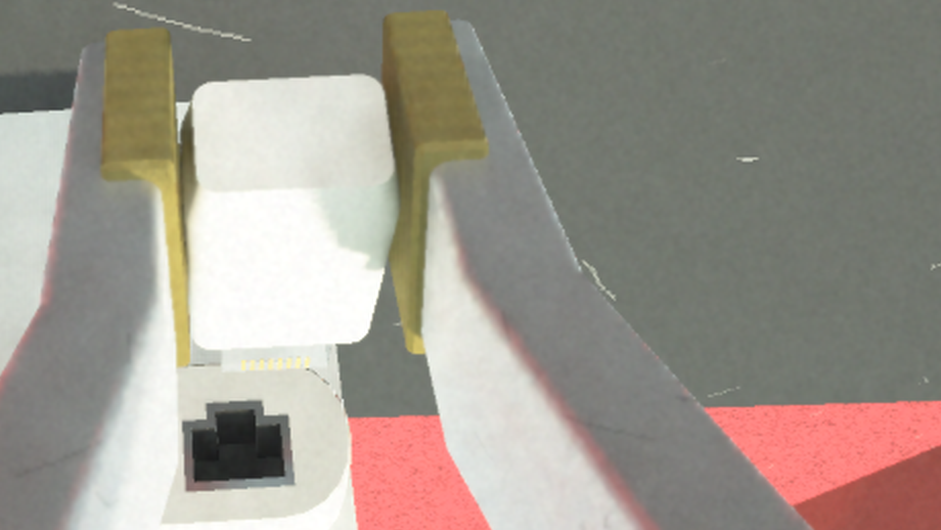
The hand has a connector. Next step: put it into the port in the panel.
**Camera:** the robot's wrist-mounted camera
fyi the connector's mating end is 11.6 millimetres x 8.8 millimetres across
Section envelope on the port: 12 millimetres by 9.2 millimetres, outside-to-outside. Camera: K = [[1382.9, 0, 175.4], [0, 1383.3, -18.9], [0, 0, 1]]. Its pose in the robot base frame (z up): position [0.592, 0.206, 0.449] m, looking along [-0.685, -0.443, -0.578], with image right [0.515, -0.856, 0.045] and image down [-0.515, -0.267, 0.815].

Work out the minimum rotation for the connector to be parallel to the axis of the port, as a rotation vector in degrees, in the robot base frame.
[-1, 2, 1]

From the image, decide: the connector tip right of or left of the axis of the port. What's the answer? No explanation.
Right

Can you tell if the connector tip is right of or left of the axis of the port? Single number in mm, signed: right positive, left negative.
4

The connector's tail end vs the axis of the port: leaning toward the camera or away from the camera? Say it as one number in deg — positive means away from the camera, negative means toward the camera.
-2

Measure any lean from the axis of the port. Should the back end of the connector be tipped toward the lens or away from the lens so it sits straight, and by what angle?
Away from the lens, 2°

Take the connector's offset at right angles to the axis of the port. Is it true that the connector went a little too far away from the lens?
Yes

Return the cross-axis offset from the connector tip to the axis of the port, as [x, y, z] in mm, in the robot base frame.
[-2.6, 3.8, 1.6]

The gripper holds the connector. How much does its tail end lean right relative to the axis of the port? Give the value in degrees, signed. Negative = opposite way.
1
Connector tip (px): [272, 340]
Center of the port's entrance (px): [237, 452]
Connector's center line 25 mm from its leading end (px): [280, 256]
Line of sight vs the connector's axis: 19°
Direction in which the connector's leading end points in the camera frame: [0.03, 0.55, 0.84]
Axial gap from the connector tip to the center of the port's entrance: 36 mm
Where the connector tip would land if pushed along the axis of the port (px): [271, 438]
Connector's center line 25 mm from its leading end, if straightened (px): [273, 246]
